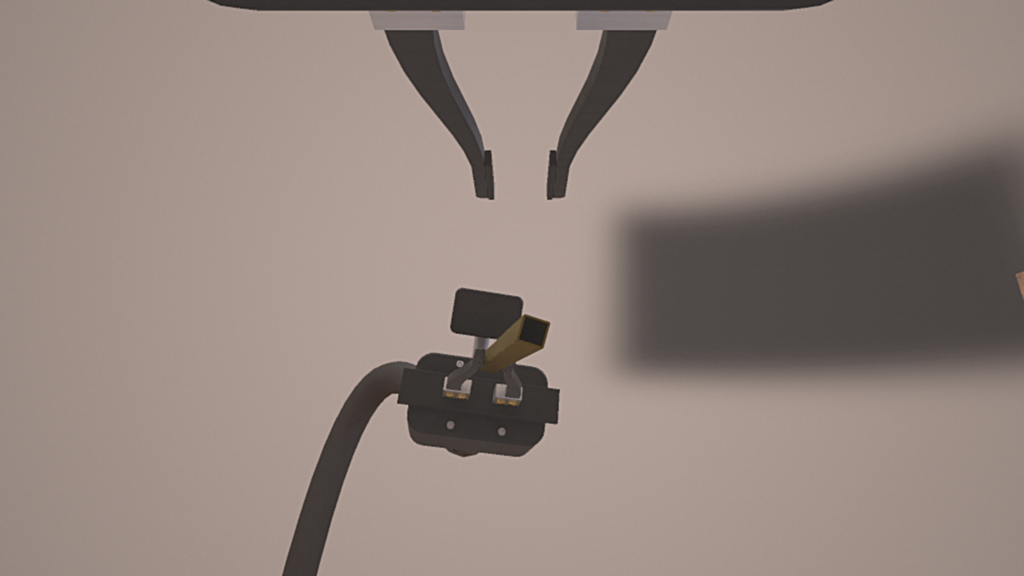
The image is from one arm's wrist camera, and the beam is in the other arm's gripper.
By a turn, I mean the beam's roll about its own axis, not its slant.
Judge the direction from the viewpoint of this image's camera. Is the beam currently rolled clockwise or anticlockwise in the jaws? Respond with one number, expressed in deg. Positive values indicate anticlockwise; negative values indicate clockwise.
-9
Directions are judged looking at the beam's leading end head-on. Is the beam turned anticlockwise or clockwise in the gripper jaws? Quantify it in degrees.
Clockwise, 9 deg
